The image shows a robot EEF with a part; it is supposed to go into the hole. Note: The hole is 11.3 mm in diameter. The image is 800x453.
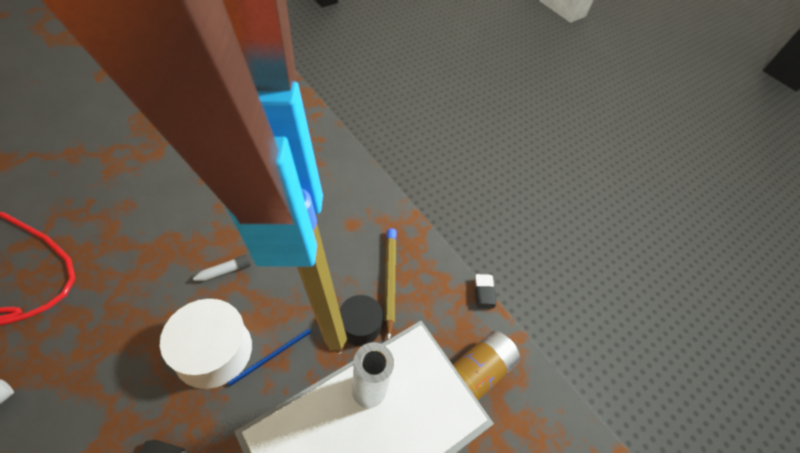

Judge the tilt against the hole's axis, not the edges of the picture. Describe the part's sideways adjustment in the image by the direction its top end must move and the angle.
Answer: Right, 6°
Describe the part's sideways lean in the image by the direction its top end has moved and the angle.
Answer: Left, 6°
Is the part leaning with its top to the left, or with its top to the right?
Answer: Top to the left
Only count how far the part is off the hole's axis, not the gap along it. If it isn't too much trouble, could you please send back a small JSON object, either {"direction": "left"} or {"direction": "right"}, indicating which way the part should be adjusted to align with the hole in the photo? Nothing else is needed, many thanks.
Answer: {"direction": "right"}
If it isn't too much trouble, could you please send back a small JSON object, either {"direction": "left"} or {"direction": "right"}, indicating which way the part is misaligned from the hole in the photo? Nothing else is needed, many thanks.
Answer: {"direction": "left"}
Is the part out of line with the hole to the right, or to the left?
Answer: left
